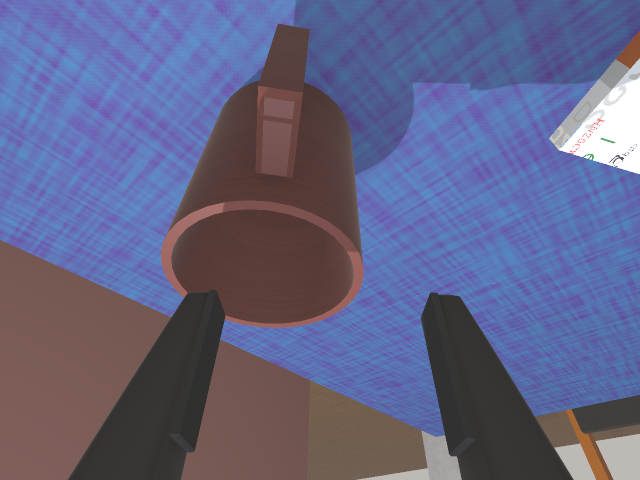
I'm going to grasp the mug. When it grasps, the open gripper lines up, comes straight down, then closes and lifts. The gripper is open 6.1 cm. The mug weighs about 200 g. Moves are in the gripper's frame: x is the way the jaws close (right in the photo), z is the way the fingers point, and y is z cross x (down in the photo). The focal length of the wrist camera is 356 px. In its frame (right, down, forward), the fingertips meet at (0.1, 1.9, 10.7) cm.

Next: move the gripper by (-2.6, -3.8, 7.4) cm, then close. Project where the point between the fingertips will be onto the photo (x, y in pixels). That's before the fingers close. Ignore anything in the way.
(253, 75)

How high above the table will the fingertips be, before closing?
3.6 cm

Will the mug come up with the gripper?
Yes

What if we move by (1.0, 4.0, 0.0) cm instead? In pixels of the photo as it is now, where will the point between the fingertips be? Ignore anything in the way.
(349, 363)

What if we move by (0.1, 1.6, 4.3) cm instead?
(324, 238)

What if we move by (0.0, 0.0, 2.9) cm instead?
(323, 235)
